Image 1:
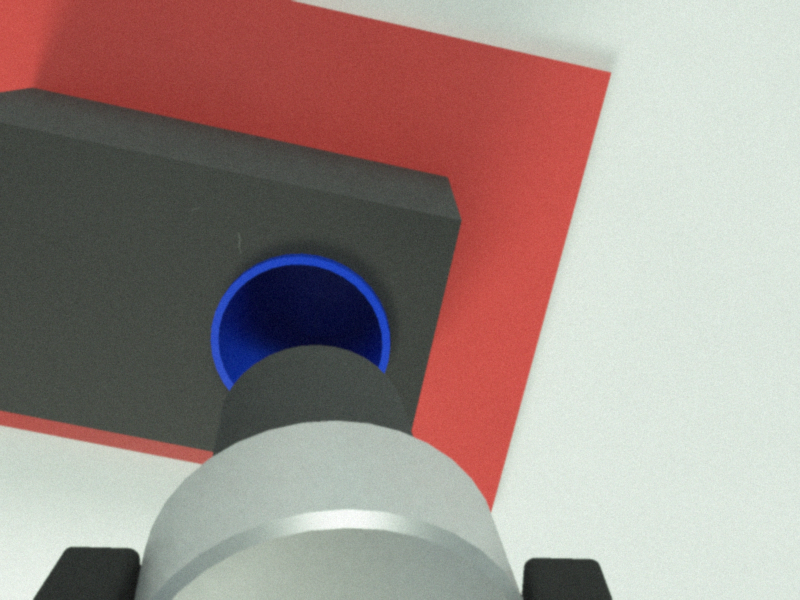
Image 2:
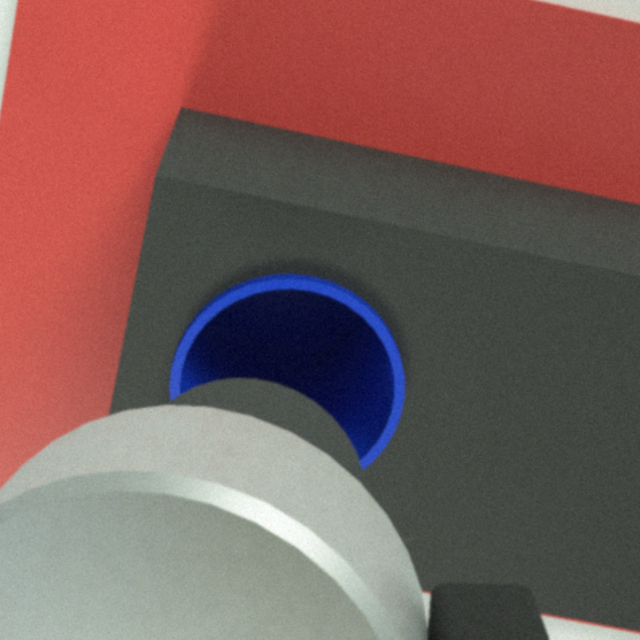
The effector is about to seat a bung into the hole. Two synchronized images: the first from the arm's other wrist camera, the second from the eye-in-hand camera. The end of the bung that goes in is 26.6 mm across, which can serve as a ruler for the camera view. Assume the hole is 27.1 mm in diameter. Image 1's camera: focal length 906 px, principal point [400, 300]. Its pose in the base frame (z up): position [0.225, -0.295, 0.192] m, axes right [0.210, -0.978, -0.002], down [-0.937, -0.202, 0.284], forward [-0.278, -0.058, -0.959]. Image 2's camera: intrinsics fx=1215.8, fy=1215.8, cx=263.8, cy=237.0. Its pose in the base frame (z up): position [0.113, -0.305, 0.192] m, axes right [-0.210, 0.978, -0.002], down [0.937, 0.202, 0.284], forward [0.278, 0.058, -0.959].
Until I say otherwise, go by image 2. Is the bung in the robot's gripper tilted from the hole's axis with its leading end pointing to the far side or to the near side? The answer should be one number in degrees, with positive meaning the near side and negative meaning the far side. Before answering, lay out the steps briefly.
If it were straight, the bung would be seen about 29° from end-on
It's seen about 23° from end-on
Its tail end leans 29 - 23 = 6° to the near side, so its leading end points to the far side
Answer: -6

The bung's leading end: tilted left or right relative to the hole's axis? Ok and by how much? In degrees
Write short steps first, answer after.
Leading end at [245, 495]
20 mm back along its center line: [210, 581]
If it were straight, that would be at [241, 608]
The difference has a component of 30.8 px left
At about 11.6 px/mm, that's 30.8 / 11.6 = 2.7 mm
Its tail end leans asin(2.7 / 20) = 8° that way, so its leading end points right
Answer: right, 8 degrees

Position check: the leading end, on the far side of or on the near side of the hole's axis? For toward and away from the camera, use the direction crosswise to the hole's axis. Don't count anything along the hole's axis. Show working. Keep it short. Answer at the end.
Image 2: leading end at [245, 495], hole at [287, 390]
Image 1: leading end at [312, 428], hole at [300, 343]
Let g be the gap along the axis, d the offset away from image 2's camera, and s the offset to the right in image 2
s ≈ -4.8 mm
In image 2 it looks 10.5 mm out along the axis: 0.4 g + 0.91 d + 0.04 s = 10.5
In image 1 it looks 10.3 mm out along the axis: 0.35 g - 0.89 d + 0.3 s = 10.3
Solving: g = 29.9 mm, d = -1.4 mm
Answer: near side
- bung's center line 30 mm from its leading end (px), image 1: [325, 579]
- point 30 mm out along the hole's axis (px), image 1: [276, 418]
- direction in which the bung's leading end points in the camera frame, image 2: [0.13, -0.16, 0.98]
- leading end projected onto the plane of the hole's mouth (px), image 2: [249, 379]
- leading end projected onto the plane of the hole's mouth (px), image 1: [329, 352]
